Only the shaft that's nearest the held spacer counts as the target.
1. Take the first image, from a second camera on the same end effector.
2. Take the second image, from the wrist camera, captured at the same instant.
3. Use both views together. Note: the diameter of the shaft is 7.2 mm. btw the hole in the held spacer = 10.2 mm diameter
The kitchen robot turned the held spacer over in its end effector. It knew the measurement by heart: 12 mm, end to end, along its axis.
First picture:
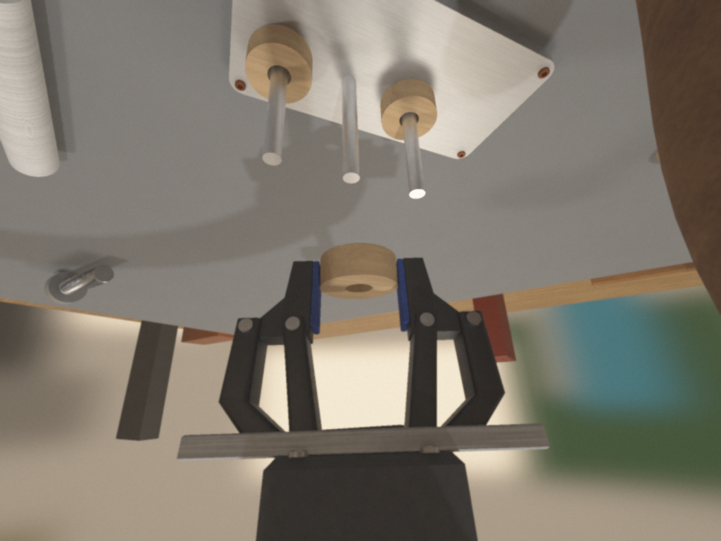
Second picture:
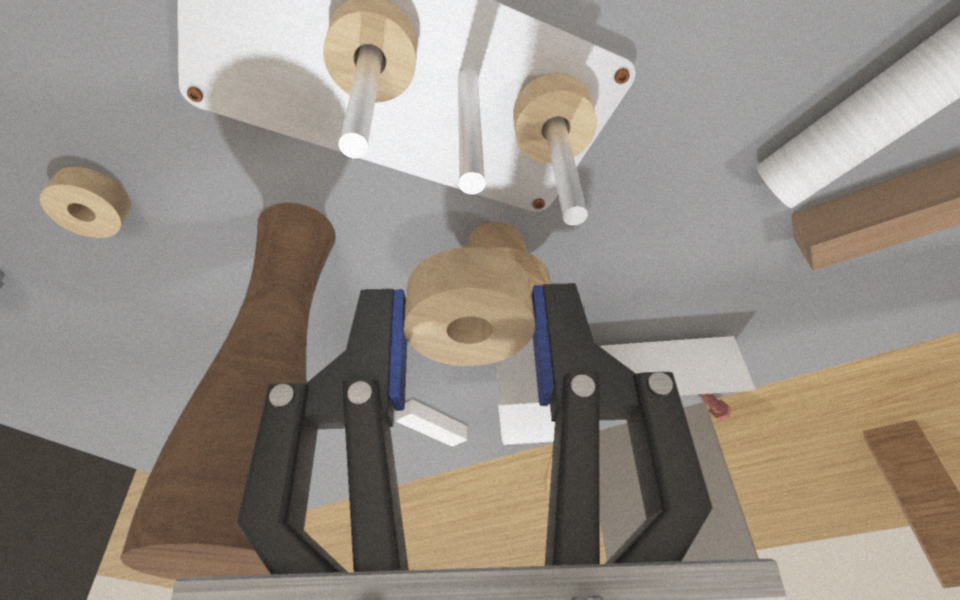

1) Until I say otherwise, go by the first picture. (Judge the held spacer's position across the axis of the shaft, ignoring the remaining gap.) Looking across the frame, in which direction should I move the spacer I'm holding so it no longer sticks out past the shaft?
To the left.

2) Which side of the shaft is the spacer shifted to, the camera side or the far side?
The camera side, 1 mm.

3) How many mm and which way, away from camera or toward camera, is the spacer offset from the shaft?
1 mm toward the camera.

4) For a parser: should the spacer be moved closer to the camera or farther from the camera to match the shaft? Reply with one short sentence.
It should be moved farther from the camera.
